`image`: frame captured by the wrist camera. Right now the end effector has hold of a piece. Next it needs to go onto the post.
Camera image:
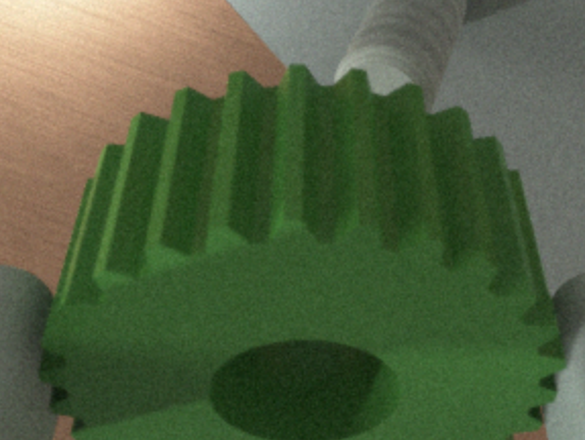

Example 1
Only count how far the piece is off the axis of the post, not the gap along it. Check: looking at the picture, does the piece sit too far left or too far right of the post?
Too far left
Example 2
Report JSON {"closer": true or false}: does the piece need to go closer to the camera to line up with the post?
{"closer": true}
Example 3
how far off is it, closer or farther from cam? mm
farther, 0.8 mm
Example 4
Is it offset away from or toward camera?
Away
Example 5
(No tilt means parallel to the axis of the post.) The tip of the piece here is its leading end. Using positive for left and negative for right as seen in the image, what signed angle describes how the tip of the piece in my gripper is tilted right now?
18°
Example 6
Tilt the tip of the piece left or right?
Right
